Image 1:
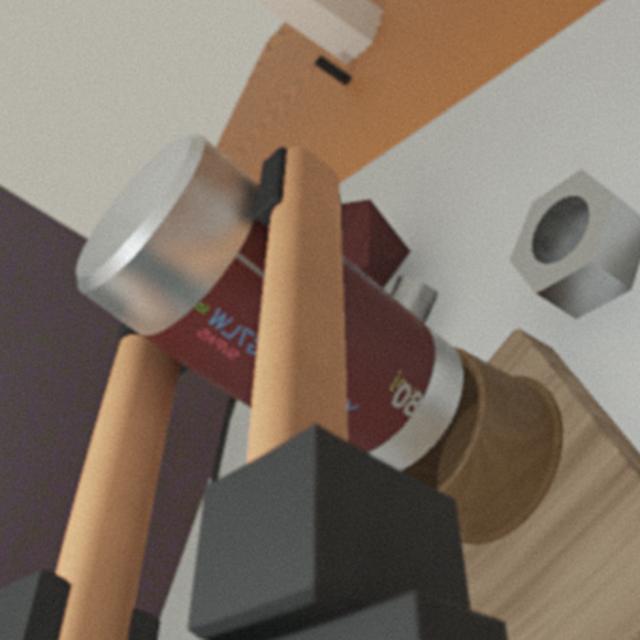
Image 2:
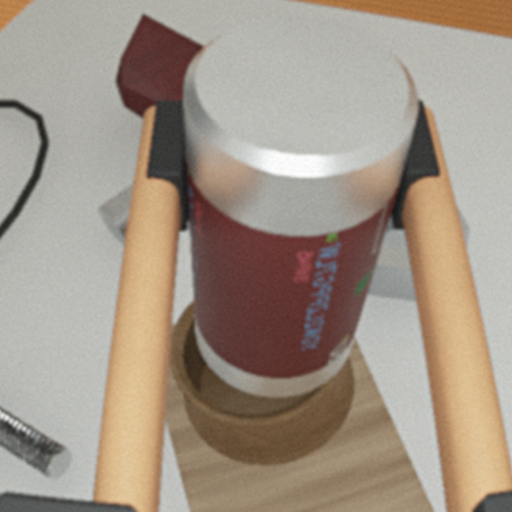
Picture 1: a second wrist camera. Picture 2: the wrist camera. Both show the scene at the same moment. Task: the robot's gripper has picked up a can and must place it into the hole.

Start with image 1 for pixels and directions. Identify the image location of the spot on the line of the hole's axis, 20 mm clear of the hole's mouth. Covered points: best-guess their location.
(359, 399)
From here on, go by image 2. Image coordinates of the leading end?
(274, 330)
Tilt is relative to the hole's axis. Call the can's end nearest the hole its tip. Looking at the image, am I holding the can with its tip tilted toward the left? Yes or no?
Yes
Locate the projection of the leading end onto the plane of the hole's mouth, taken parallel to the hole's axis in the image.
(279, 349)
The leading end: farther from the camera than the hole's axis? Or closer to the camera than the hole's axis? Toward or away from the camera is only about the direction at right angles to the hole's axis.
closer
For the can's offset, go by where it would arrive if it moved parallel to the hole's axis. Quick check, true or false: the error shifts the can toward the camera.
True
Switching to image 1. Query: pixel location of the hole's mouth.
(418, 426)
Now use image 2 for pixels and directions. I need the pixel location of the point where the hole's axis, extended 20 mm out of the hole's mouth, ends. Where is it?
(245, 306)
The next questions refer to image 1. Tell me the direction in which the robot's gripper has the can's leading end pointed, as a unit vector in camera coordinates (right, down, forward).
[0.69, 0.64, 0.35]
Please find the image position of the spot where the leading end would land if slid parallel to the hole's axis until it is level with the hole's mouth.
(435, 422)
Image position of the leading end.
(402, 407)
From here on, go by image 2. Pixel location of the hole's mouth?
(255, 343)
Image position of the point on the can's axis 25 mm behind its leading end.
(280, 276)
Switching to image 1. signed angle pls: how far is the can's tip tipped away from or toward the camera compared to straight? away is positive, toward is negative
+7°
